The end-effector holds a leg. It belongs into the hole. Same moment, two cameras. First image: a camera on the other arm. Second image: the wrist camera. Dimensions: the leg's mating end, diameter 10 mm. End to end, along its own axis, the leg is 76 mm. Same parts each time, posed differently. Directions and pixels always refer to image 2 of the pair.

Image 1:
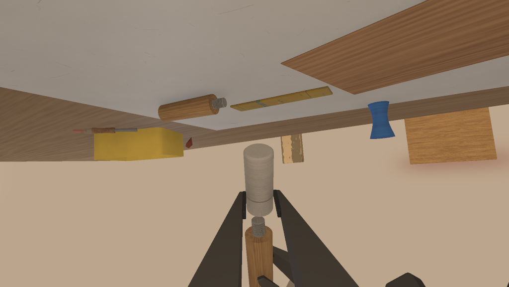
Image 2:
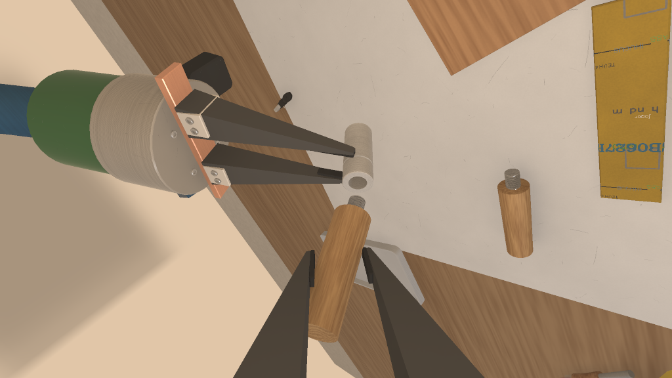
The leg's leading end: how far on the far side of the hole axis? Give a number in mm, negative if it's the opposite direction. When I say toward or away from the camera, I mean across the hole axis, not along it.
+1.6

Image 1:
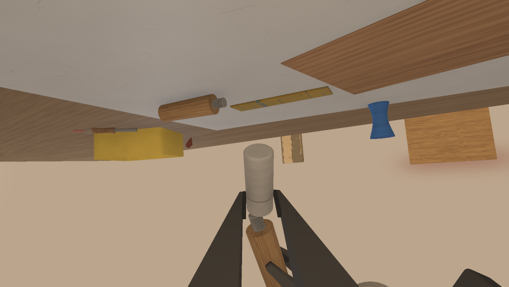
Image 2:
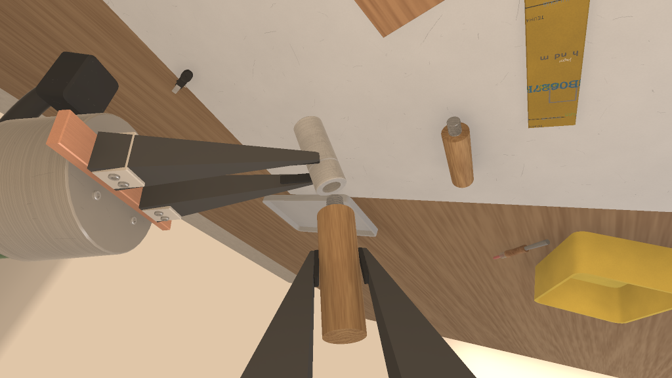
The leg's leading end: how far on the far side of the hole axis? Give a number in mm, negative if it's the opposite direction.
+3.9
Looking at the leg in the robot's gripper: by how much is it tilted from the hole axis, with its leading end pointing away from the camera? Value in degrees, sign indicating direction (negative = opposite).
+17.2

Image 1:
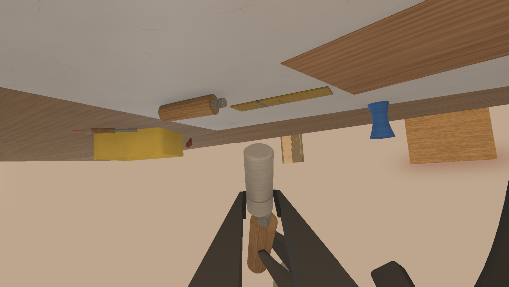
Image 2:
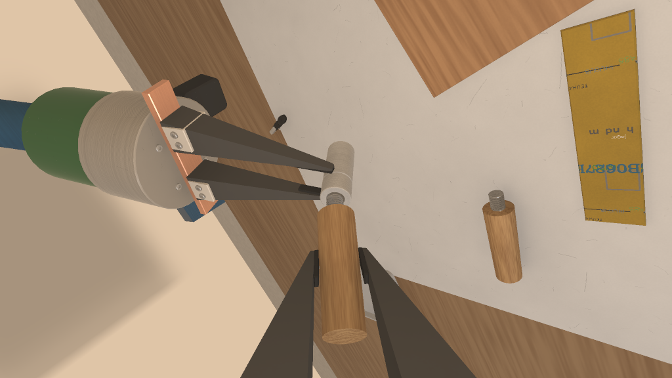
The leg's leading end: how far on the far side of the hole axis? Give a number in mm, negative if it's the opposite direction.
-3.9
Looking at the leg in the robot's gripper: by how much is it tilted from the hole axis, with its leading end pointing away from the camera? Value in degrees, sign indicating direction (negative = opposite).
-4.1

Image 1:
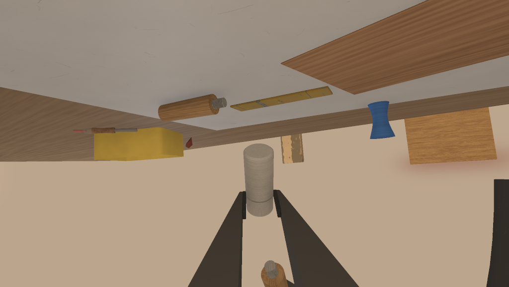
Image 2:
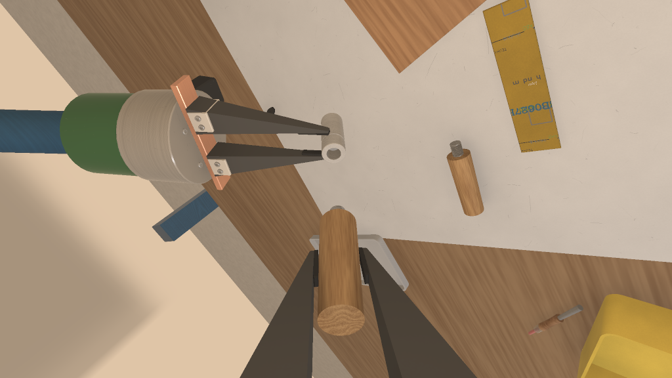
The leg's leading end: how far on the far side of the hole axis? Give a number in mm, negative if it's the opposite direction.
-7.3
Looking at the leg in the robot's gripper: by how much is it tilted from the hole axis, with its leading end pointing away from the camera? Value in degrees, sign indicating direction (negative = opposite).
+11.3
